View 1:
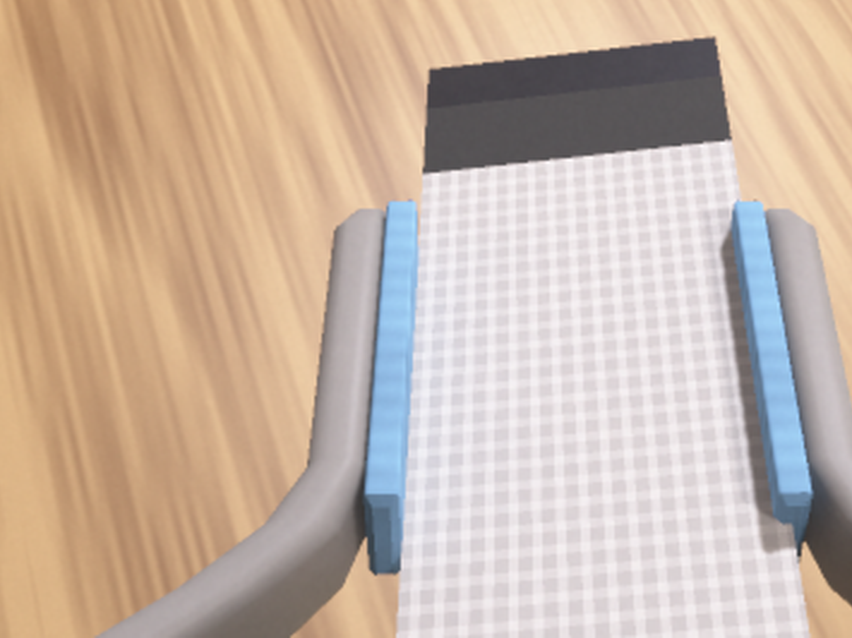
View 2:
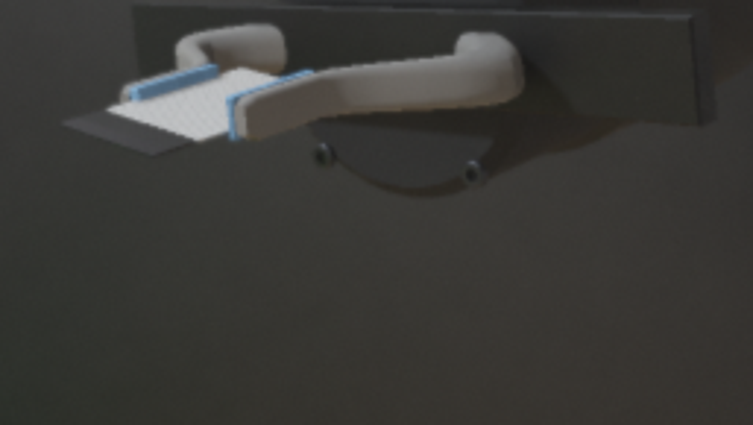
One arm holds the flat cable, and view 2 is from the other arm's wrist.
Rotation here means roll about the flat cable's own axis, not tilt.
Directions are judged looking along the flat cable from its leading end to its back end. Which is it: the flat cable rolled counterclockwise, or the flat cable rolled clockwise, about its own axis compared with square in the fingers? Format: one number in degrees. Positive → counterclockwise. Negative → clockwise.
-9

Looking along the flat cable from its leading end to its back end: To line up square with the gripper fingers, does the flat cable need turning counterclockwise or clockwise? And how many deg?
counterclockwise, 9°

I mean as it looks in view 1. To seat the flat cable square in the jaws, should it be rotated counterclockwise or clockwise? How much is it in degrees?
clockwise, 9°

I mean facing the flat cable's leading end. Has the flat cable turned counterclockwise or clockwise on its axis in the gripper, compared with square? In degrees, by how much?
clockwise, 9°
